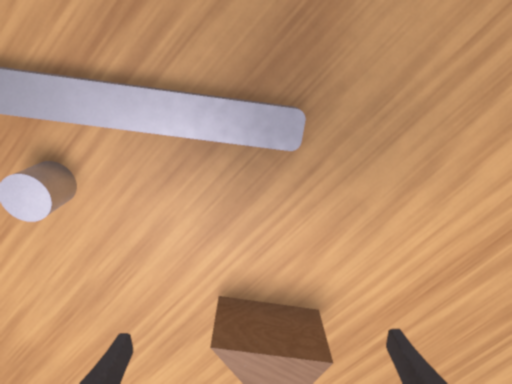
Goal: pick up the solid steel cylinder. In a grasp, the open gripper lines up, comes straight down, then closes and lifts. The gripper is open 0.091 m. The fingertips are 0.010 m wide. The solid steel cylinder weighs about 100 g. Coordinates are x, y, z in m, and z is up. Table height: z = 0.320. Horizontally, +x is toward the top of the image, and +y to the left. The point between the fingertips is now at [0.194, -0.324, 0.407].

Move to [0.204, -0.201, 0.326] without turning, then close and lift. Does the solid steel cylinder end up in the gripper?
No
